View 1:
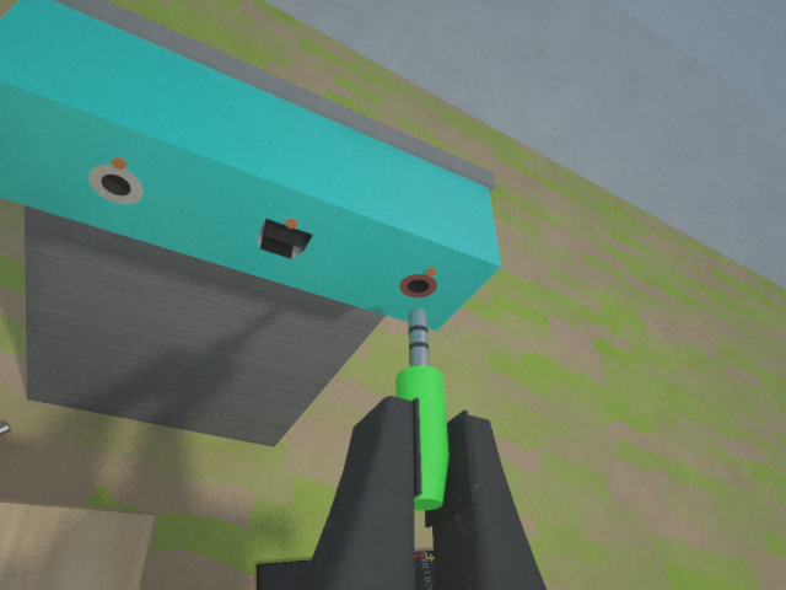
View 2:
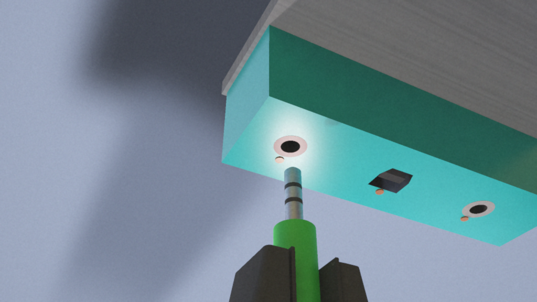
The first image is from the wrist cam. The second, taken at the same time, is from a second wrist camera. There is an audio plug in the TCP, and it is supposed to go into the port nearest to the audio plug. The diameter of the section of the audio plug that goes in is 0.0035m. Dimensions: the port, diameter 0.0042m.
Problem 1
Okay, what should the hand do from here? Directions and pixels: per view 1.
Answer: It's lined up and straight, so slide it straight in.
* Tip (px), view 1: [417, 312]
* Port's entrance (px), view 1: [418, 286]
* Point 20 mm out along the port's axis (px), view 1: [421, 376]
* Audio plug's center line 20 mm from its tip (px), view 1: [421, 410]
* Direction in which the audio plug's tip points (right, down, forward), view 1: [0.00, -0.78, 0.62]
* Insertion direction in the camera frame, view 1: [0.00, -0.78, 0.62]
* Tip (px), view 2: [292, 170]
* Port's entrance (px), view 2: [290, 146]
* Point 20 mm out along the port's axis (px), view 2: [292, 228]
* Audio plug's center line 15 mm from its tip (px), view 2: [294, 234]
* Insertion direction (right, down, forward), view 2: [0.00, -0.78, 0.62]
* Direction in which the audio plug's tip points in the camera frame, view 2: [0.00, -0.78, 0.63]
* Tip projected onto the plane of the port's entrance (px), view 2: [291, 146]
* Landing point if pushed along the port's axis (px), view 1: [416, 285]
